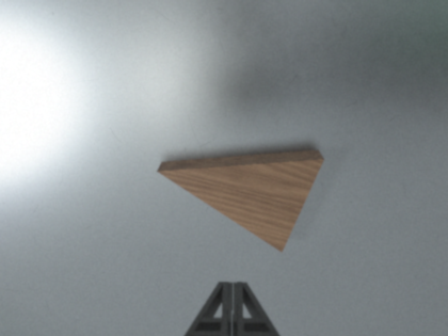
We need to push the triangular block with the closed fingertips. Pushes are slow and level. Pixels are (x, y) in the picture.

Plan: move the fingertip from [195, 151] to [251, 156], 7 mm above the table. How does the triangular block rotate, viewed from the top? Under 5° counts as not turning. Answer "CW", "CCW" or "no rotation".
no rotation
